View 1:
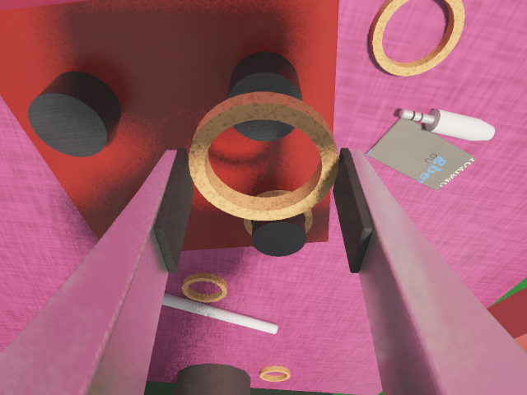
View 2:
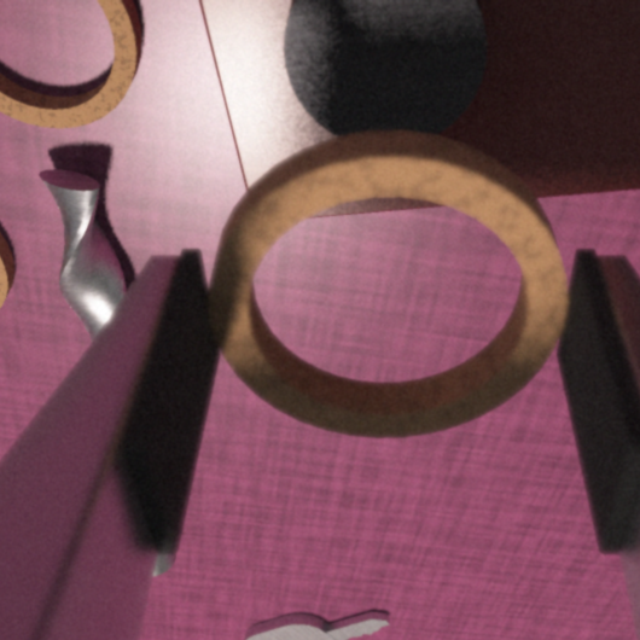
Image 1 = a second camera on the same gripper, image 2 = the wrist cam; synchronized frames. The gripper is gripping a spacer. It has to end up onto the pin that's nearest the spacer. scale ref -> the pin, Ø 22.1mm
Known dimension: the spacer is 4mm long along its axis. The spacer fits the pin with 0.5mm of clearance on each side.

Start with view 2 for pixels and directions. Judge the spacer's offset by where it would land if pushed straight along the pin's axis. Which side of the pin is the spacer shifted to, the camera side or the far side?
The far side, 6.8 mm.
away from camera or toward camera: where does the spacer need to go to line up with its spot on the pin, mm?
toward camera, 6.8 mm
